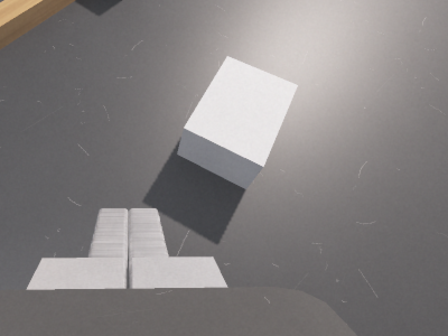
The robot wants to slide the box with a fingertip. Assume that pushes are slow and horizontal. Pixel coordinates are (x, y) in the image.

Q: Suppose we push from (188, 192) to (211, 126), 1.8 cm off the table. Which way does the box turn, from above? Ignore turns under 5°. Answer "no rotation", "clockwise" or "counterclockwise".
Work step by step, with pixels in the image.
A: In the image, it goes mostly up.
The center of mass is at (236, 120).
The push's line passes left of the center of mass.
Pushing up, left of the center of mass, turns it clockwise.
Answer: clockwise
